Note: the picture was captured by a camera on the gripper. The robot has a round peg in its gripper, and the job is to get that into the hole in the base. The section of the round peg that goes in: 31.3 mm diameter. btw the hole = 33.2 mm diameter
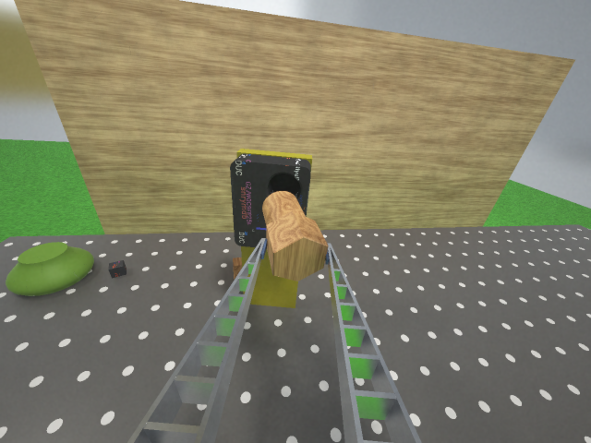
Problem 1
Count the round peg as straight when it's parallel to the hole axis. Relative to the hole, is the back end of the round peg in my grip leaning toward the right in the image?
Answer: Yes

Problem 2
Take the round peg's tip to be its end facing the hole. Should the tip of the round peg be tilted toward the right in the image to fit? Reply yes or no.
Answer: yes

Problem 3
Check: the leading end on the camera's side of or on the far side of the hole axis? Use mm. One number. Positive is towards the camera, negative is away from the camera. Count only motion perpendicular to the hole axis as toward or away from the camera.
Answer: -1.2

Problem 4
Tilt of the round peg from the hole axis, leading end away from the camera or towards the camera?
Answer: towards

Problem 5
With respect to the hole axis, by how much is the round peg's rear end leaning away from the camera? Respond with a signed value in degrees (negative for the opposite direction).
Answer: +3.5
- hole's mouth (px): (283, 190)
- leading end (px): (280, 206)
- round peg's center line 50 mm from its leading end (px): (294, 245)
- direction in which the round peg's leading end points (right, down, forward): [-0.25, -0.59, 0.77]
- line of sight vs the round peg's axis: 34.8°

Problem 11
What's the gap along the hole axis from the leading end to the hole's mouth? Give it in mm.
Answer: Can't tell exactly from this far: roughly 19 to 43 mm. A closer look would settle it.
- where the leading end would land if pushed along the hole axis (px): (284, 191)
